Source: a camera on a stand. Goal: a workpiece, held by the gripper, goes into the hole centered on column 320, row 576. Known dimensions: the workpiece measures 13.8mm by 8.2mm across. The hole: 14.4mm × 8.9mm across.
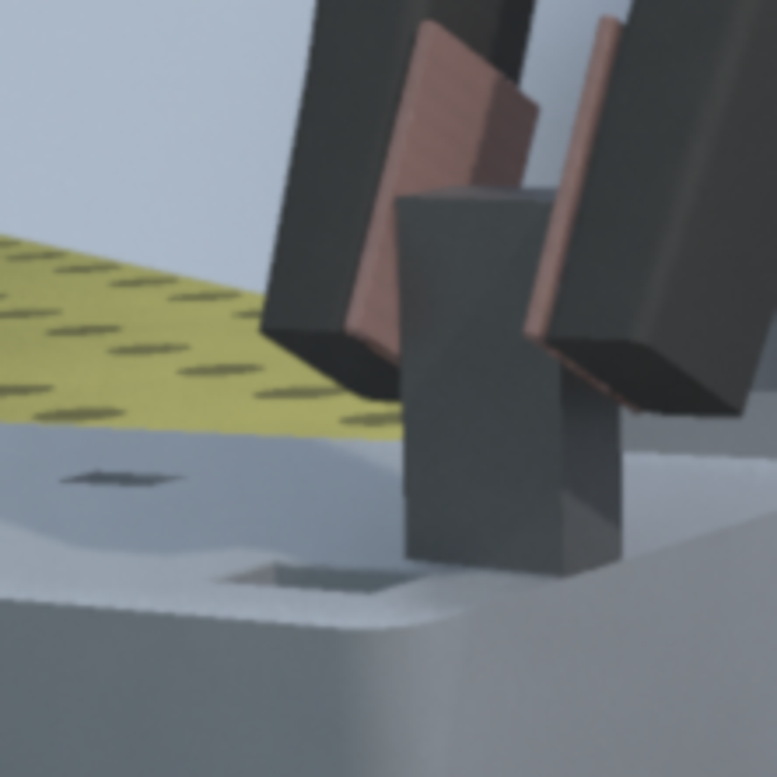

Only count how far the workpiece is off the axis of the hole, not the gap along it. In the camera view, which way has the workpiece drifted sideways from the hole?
To the right
